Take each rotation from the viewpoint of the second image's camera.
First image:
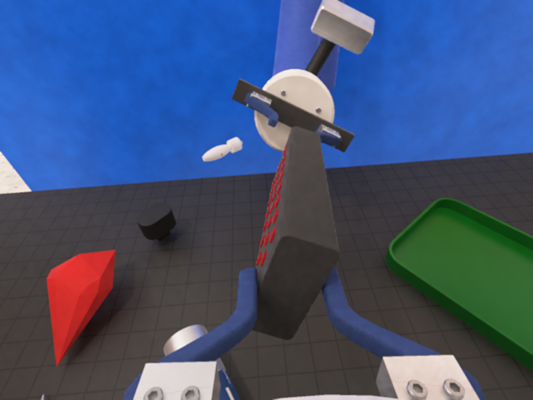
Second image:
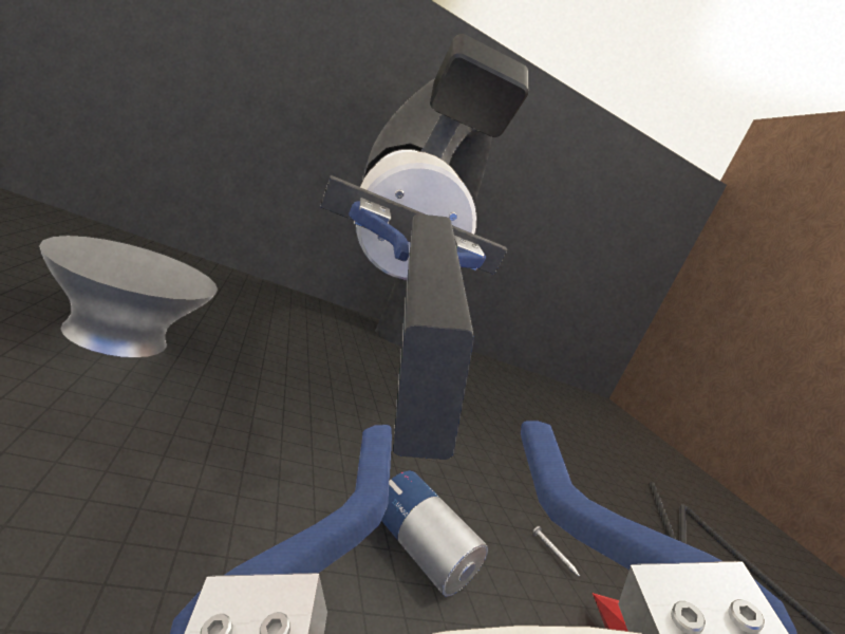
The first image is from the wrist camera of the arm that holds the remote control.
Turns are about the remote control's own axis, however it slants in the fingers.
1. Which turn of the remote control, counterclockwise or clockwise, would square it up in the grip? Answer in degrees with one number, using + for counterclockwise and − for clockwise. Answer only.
-18
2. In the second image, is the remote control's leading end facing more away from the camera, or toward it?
toward
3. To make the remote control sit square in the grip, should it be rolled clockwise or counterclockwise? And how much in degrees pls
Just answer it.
clockwise, 18°
